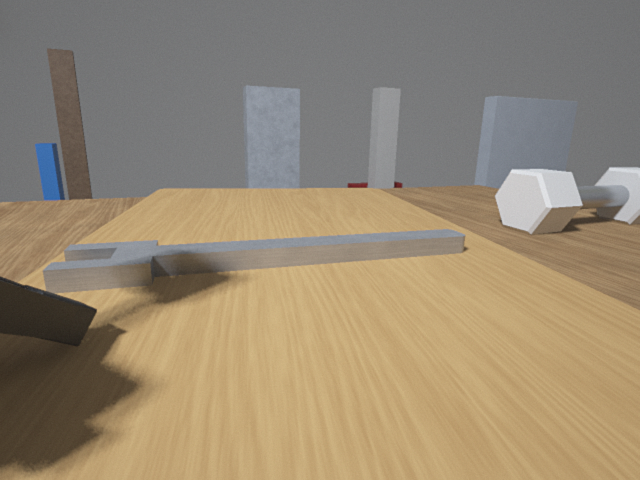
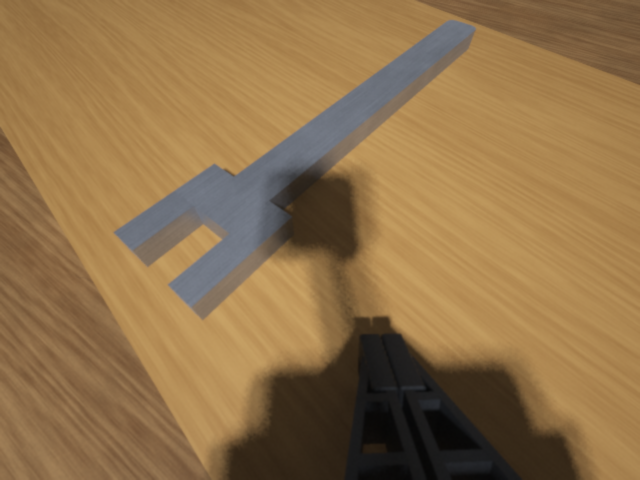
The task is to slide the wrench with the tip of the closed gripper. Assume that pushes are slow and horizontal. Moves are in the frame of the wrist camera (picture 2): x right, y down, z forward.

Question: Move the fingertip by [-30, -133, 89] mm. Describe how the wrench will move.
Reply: It slides, and turns clockwise by about 20° (seen from above).

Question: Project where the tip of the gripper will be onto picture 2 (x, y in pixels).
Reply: [306, 93]
